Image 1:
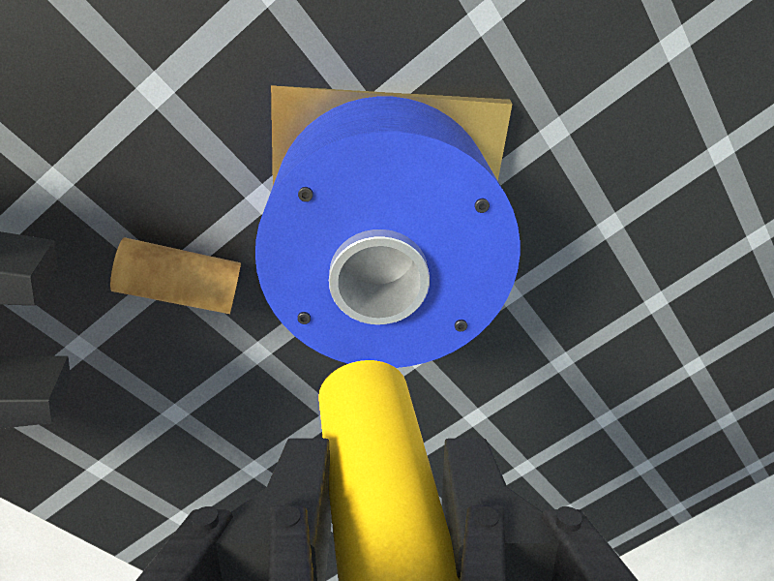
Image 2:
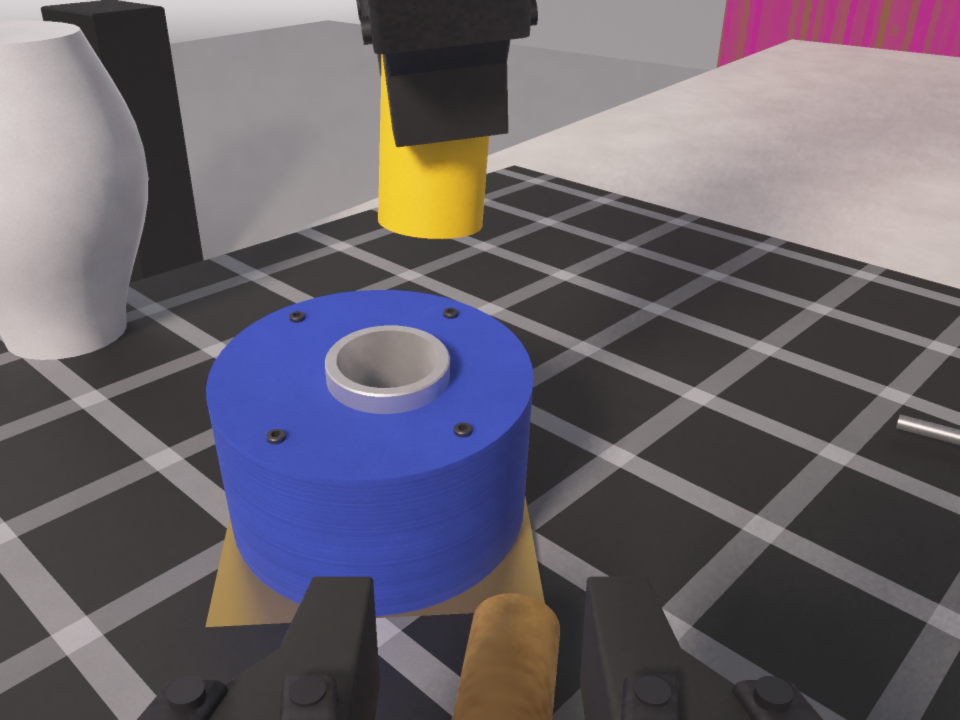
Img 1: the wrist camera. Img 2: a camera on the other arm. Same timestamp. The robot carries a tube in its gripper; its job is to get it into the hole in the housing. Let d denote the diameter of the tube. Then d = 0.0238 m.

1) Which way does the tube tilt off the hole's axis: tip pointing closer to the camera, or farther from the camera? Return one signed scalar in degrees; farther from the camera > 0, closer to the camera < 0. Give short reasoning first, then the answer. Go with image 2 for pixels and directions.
If it were straight, the tube would be seen about 65° from end-on
It's seen about 73° from end-on
Its back end leans 73 - 65 = 8° farther from the camera, so its tip points closer to the camera
So: -8
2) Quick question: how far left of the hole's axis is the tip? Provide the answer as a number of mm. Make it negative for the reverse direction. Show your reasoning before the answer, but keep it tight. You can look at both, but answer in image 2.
Tip at [430, 222], hole at [387, 357]
Gap along the axis ≈ 40.4 mm
Pushed straight in, it lands at [432, 366]
Its miss has a component of 44.2 px right
Scale that way ≈ 3.9 px/mm
Offset = 44.2 / 3.9 = 11.3 mm
So: -11.3
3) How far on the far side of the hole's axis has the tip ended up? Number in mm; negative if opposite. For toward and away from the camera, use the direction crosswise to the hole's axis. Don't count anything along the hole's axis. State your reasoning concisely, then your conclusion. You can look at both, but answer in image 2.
Image 2: tip at [430, 222], hole at [387, 357]
Image 1: tip at [363, 394], hole at [379, 283]
Let g be the gap along the axis, d the offset away from image 2's camera, and s the offset to the right in image 2
s ≈ 11.3 mm
In image 2 it looks 30.6 mm out along the axis: 0.83 g + 0.56 d - 0.02 s = 30.6
In image 1 it looks -5.9 mm across the axis (right is positive): 0.99 d - 0.12 s = -5.9
Solving: g = 40.2 mm, d = -4.6 mm
So: -4.6
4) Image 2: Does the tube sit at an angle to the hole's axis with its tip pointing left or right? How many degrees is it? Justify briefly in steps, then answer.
Tip at [430, 222]
10 mm back along its center line: [432, 178]
If it were straight, that would be at [429, 180]
The difference has a component of 2.9 px right
At about 4.49 px/mm, that's 2.9 / 4.49 = 0.6 mm
Its back end leans asin(0.6 / 10) = 3° that way, so its tip points left
So: Left, 3°
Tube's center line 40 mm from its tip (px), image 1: [389, 527]
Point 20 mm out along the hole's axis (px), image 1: [381, 317]
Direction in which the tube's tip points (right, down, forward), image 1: [-0.17, -0.56, 0.81]
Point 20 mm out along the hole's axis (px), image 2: [384, 290]
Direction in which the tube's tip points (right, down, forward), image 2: [-0.07, 0.89, 0.44]
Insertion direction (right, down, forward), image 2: [-0.02, 0.82, 0.57]
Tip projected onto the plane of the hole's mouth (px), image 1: [363, 312]
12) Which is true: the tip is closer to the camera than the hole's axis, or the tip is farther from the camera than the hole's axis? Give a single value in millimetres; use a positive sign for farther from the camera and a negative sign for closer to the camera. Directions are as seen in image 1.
10.9
